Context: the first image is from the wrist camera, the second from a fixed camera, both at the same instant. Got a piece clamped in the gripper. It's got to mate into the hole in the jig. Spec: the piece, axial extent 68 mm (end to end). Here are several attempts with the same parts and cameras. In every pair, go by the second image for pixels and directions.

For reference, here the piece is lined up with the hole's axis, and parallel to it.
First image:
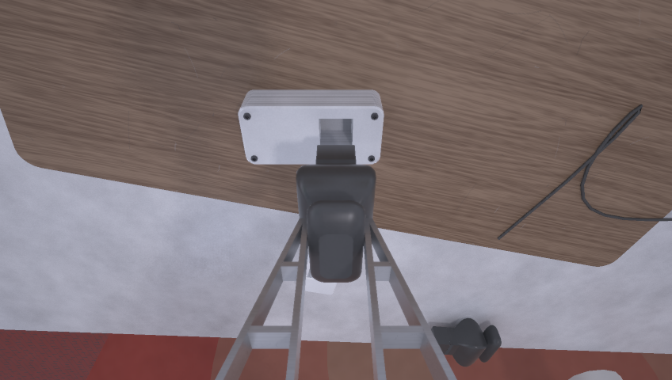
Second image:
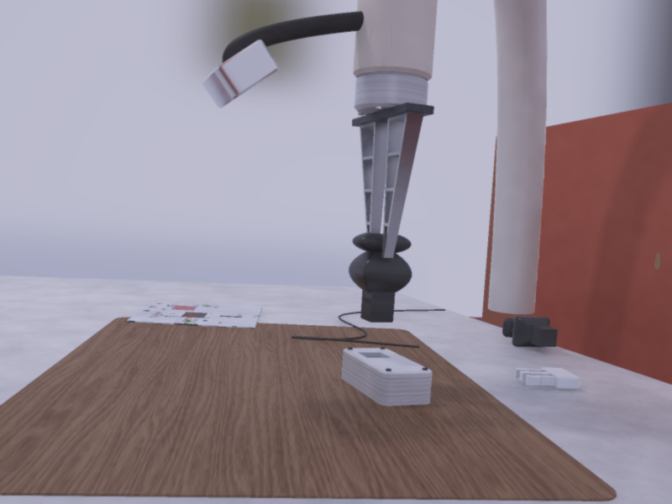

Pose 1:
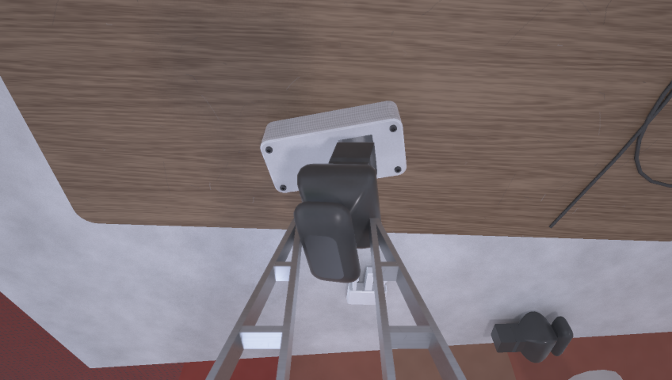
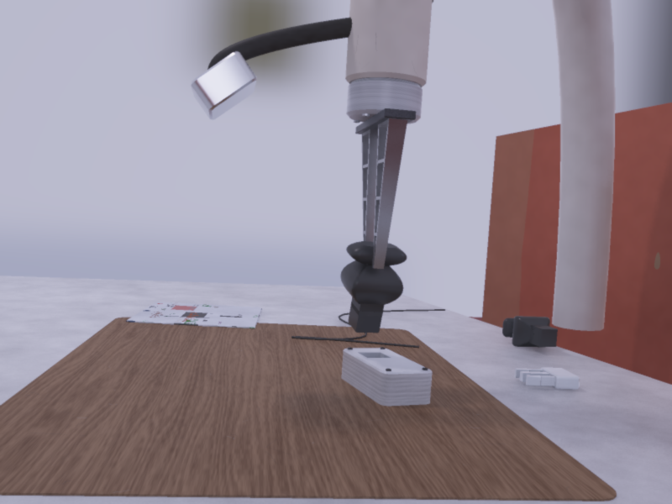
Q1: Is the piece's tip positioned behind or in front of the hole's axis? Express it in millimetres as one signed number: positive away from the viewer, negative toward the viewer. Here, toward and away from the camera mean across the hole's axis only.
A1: -3.6

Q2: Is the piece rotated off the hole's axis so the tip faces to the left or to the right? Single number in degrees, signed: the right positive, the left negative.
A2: -6

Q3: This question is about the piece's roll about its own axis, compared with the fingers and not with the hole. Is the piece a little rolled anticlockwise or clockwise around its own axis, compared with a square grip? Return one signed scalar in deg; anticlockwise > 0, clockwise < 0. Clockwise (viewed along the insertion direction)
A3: 9
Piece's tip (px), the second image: (363, 327)
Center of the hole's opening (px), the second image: (374, 355)
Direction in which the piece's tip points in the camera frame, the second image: [-0.16, 0.95, 0.28]
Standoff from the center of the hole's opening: 21.4 mm

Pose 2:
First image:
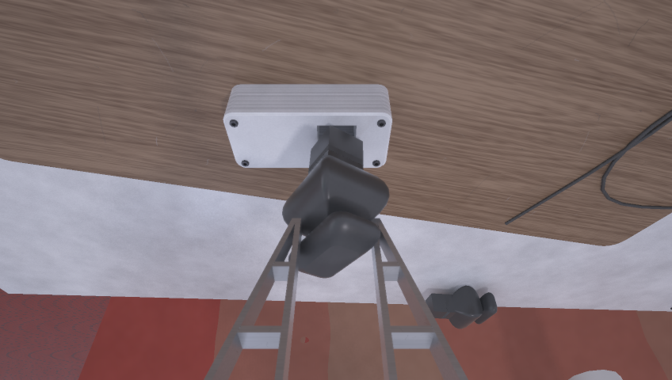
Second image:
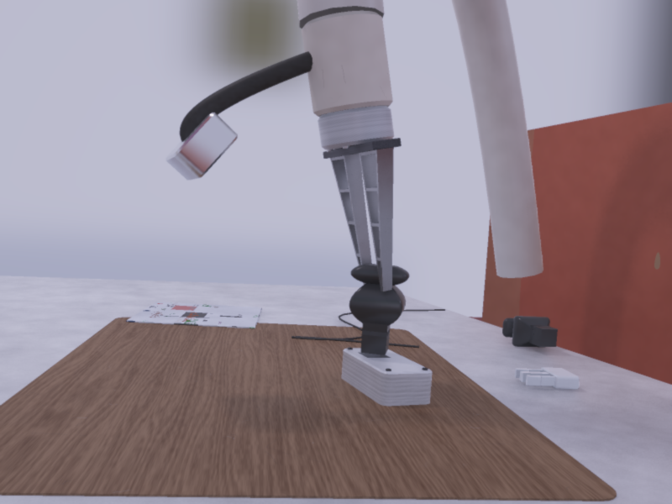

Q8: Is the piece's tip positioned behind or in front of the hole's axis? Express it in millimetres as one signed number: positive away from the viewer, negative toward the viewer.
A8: 0.0

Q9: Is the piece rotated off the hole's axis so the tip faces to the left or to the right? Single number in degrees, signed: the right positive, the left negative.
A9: 0

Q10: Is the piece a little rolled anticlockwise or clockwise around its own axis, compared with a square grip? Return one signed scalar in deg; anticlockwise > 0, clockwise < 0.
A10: -32
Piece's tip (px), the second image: (374, 351)
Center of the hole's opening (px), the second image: (374, 355)
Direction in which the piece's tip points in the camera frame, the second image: [-0.06, 0.99, 0.10]
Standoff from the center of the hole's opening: 3.0 mm

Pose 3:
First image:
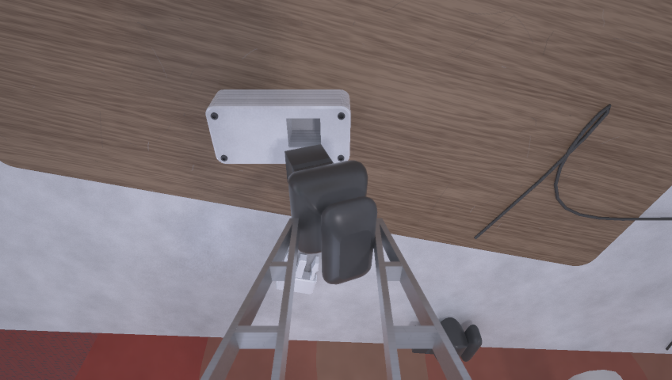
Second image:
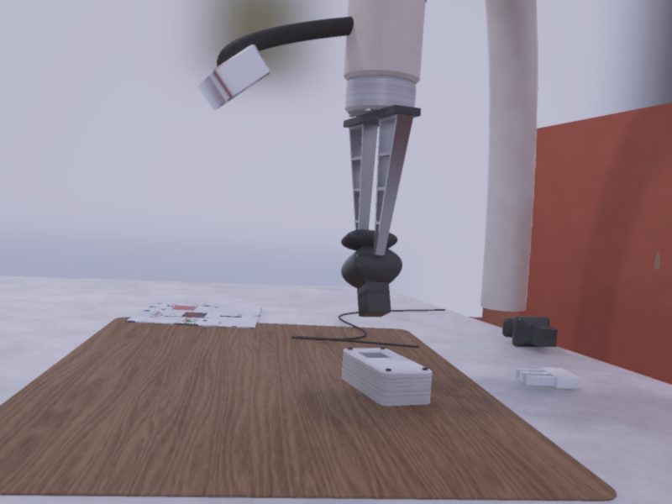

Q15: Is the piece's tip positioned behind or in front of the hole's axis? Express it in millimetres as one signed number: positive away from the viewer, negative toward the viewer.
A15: 1.3

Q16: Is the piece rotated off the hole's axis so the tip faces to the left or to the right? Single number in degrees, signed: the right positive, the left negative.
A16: 8

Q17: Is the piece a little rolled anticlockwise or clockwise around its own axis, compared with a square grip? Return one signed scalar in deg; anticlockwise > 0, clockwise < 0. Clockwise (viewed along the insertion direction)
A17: -1
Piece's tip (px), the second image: (374, 314)
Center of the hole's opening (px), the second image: (374, 355)
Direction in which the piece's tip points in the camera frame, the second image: [0.06, 0.96, -0.28]
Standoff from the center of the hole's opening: 31.7 mm
